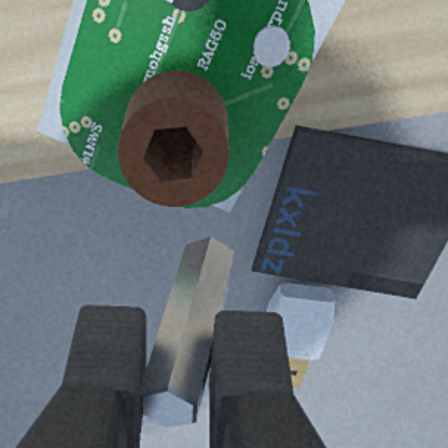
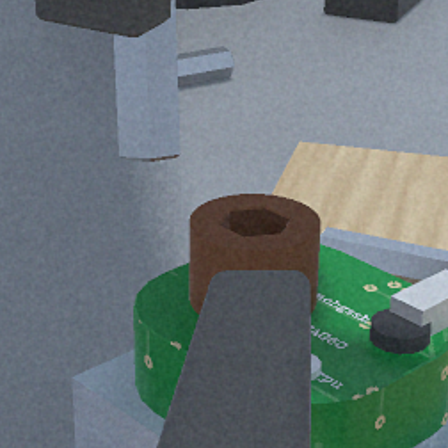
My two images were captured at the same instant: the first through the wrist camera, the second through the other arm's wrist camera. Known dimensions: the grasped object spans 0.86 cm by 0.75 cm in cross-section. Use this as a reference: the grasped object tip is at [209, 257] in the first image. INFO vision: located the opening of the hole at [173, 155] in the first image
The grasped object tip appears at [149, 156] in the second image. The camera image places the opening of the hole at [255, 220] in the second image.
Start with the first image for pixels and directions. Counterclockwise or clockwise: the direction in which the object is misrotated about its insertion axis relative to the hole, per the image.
counterclockwise

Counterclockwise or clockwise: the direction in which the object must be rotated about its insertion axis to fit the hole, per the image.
clockwise

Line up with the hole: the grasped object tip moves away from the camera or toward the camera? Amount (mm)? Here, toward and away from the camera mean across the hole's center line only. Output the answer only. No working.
Toward, 11.7 mm

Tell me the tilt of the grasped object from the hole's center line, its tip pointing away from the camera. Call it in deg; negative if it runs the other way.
-7

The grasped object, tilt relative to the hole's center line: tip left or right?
Right

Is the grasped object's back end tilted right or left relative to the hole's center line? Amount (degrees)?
Left, 9°

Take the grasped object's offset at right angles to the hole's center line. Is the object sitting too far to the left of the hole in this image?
No
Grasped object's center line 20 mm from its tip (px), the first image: [184, 350]
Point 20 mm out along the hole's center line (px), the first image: [166, 223]
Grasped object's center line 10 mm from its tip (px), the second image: [146, 75]
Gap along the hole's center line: 9.1 mm
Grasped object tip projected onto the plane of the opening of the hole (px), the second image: [150, 222]
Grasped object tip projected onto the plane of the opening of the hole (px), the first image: [210, 226]
